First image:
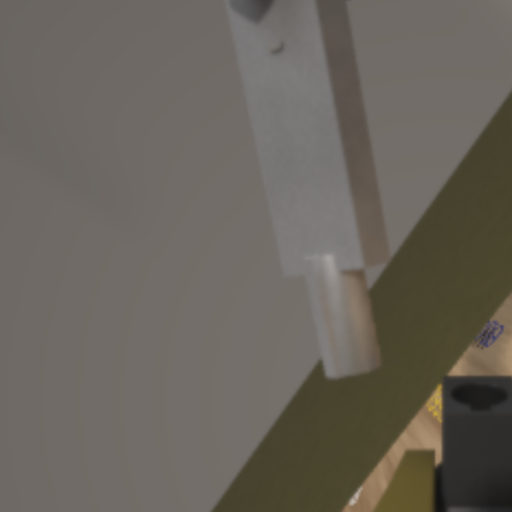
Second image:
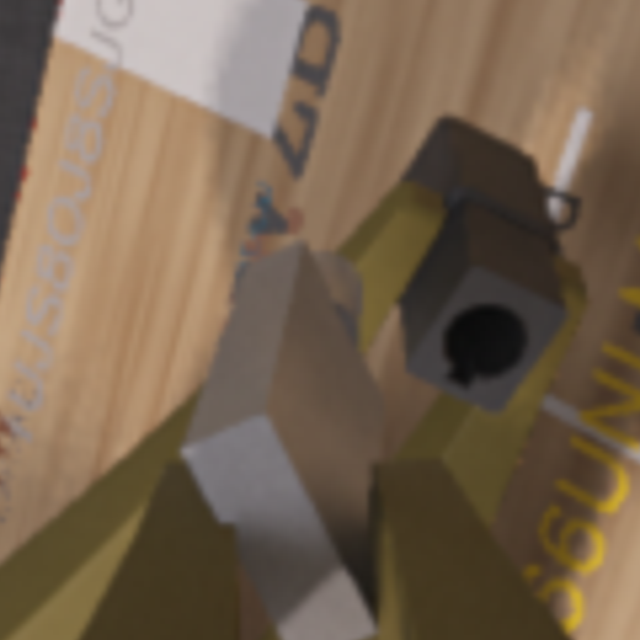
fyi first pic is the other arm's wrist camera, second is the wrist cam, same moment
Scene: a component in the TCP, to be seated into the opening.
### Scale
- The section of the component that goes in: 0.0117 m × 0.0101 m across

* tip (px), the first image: [355, 369]
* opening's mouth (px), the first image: [479, 393]
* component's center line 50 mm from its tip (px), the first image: [301, 90]
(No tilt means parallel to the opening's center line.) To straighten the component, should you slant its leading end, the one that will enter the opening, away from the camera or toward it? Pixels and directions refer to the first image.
away
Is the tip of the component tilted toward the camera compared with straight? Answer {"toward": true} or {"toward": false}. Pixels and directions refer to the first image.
{"toward": true}
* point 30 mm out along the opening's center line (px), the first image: [483, 239]
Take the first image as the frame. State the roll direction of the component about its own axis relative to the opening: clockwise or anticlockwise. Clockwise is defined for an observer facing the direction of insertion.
clockwise
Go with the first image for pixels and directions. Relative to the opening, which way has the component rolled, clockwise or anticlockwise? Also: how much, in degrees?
clockwise, 35.0 deg
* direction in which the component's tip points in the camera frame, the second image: [0.07, -0.29, 0.95]
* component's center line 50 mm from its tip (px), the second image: [301, 418]
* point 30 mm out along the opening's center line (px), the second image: [510, 470]
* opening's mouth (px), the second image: [486, 342]
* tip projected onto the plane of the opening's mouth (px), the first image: [357, 395]
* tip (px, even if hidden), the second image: [322, 289]
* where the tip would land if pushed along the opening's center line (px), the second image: [321, 269]
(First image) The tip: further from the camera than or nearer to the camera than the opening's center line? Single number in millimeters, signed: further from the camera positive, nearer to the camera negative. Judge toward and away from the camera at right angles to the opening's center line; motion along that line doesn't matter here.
0.0
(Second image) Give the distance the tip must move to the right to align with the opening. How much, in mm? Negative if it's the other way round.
19.8
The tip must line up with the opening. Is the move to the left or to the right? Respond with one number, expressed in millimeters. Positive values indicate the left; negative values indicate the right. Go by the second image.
-19.8
